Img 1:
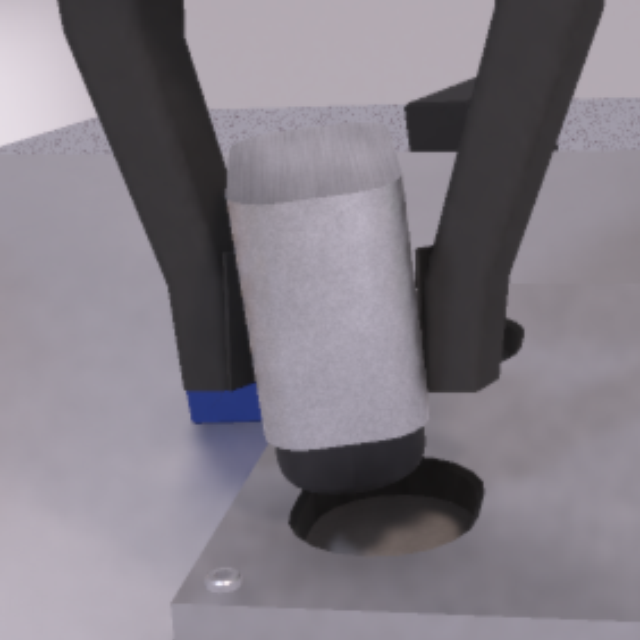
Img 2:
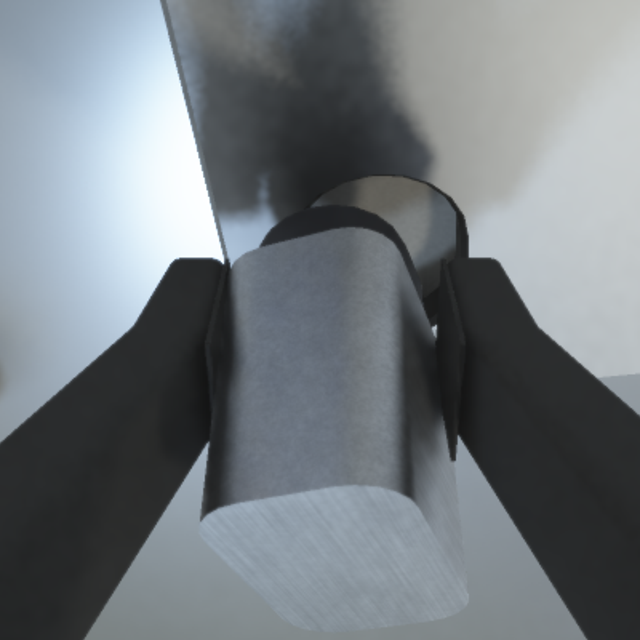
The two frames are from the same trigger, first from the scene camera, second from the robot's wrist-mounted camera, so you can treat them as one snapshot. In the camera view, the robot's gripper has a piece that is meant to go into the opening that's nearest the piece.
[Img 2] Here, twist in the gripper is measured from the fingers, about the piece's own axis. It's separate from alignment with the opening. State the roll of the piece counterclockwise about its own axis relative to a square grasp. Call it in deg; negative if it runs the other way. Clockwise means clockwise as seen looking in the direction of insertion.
19
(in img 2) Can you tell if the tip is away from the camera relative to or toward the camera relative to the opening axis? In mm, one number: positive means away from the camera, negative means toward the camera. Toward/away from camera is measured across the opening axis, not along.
-4.7
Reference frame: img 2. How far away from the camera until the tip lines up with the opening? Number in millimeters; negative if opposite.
4.7
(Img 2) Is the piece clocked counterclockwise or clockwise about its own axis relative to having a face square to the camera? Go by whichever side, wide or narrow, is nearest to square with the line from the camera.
counterclockwise
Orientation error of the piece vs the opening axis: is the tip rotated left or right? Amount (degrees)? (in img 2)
right, 3 deg
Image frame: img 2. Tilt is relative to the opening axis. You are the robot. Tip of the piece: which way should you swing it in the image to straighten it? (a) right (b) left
b
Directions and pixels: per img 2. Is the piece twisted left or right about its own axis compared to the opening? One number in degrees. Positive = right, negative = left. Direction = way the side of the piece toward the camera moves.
-14
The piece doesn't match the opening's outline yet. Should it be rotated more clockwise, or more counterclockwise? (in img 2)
It should be rotated more clockwise.
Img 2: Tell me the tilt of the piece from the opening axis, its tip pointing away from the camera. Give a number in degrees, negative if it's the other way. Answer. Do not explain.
-5
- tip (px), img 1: (351, 448)
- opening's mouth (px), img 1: (388, 502)
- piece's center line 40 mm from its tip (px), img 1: (315, 187)
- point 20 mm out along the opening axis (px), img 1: (381, 371)
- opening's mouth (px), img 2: (380, 265)
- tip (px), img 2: (341, 273)
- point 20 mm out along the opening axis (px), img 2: (392, 363)
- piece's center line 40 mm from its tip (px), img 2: (342, 536)
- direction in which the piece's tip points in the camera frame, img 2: [0.00, -0.73, 0.69]
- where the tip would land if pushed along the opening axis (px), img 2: (339, 245)
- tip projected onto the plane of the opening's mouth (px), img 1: (353, 487)
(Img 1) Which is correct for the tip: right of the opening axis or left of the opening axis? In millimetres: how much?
left, 4.8 mm
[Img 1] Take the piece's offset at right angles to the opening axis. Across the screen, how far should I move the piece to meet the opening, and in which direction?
4.8 mm to the right
